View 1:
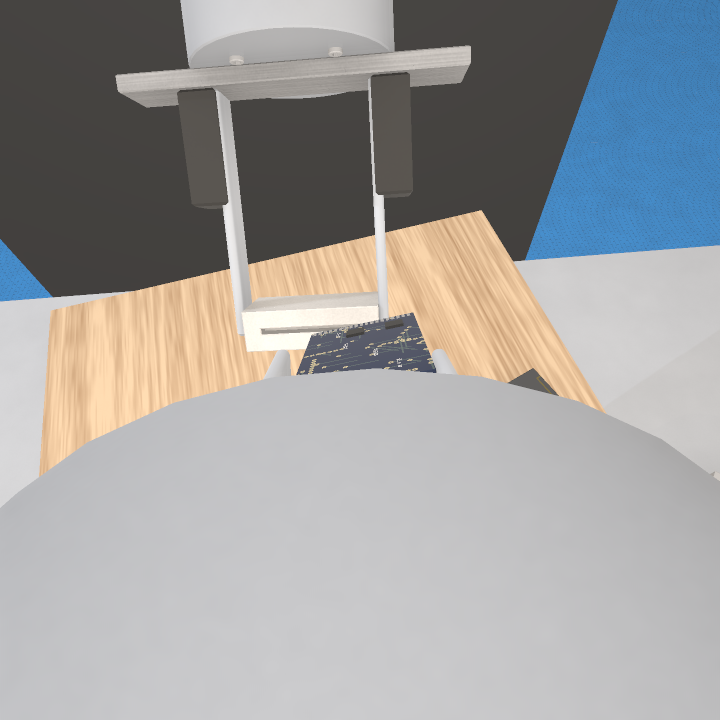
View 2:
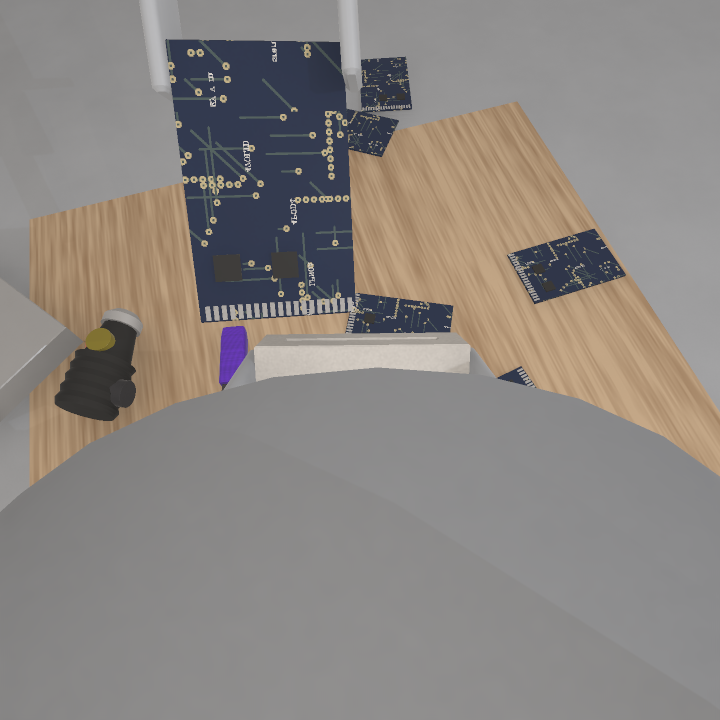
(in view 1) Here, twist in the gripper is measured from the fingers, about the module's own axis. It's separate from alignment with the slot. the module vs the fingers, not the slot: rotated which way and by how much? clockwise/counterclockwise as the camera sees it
counterclockwise, 12.6°

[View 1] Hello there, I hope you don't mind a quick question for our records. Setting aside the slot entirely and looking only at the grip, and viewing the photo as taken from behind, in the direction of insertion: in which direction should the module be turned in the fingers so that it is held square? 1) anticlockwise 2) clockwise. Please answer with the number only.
2

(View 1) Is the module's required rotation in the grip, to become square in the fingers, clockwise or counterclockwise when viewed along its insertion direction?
Clockwise

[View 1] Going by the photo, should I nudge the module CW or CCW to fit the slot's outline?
Nudge it 9.2° CW.

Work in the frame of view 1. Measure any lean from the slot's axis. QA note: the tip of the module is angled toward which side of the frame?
Left

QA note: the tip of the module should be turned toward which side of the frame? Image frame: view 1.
Right

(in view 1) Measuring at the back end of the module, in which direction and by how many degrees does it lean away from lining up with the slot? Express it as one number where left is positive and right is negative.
-1.8°

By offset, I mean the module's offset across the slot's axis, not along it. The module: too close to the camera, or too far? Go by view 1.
Too close

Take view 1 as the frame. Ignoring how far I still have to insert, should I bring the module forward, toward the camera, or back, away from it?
I should bring it back.

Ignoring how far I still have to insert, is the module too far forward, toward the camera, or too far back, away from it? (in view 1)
It's too far forward.

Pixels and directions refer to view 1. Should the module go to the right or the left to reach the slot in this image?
The left
